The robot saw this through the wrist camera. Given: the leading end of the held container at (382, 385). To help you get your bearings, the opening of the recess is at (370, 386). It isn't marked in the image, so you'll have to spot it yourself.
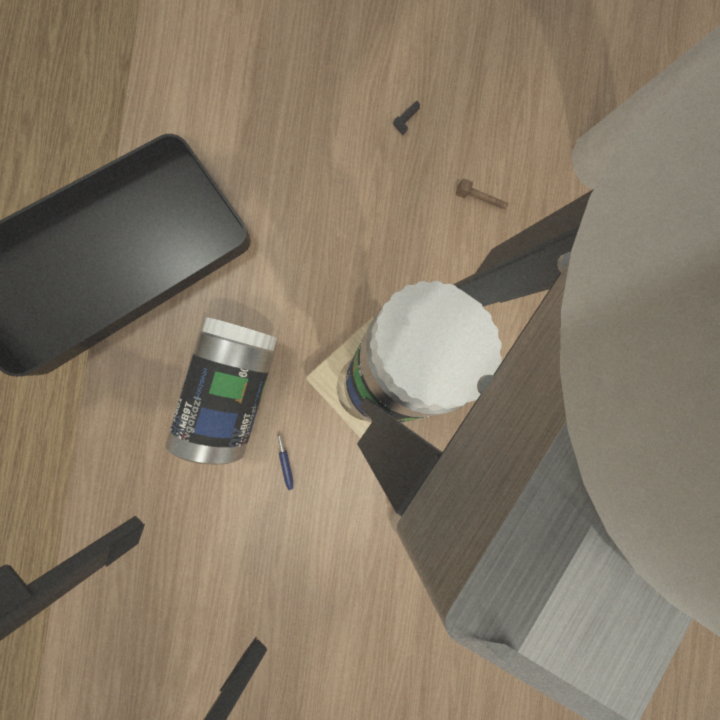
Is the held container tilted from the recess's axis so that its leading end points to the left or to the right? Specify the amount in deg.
Right, 0.4°

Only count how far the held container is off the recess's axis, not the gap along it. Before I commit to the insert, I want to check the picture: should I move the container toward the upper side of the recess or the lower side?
Move it toward the lower side in the picture.

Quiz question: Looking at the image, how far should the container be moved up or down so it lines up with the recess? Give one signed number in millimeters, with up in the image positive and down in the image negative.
-6 mm

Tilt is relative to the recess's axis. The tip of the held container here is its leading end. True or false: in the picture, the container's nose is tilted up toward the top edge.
False

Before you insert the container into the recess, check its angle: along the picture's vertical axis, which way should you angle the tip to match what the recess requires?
Up

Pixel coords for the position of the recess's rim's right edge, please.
(403, 386)

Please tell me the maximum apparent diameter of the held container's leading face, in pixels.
73 px

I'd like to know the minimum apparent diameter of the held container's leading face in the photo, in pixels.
69 px

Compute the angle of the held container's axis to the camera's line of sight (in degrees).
17.3°

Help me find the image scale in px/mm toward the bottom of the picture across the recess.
1.0

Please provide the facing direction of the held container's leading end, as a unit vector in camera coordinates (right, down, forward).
[-0.16, 0.26, 0.95]

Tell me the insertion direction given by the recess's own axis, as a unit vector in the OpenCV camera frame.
[-0.17, -0.01, 0.98]

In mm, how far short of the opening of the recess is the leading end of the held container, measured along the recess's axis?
Unclear when looking along the axis: about 27 to 57 mm. A look from the side would settle it.

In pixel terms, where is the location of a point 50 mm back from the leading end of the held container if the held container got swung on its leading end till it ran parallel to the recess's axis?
(401, 392)

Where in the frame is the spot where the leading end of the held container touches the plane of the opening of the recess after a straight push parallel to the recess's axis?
(370, 380)
